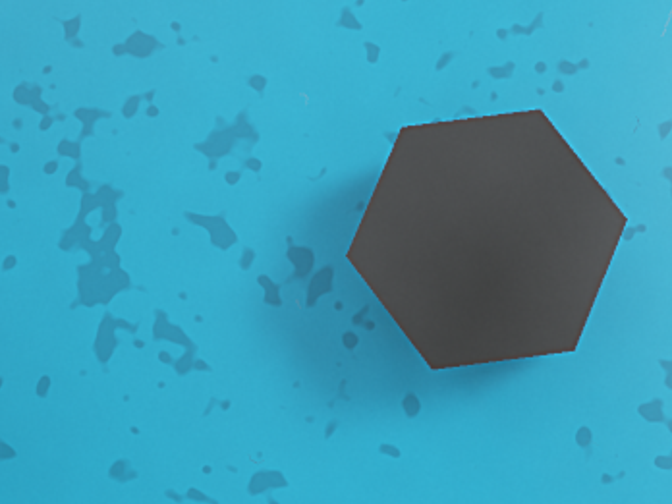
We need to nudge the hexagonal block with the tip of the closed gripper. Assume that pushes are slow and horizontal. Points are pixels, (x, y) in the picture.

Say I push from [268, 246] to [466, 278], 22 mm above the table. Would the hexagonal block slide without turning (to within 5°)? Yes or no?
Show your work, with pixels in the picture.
In the picture, it goes mostly right.
The center of mass is at [486, 244].
The push's line passes below the center of mass.
Pushing right, below the center of mass, turns it counterclockwise.
Answer: No
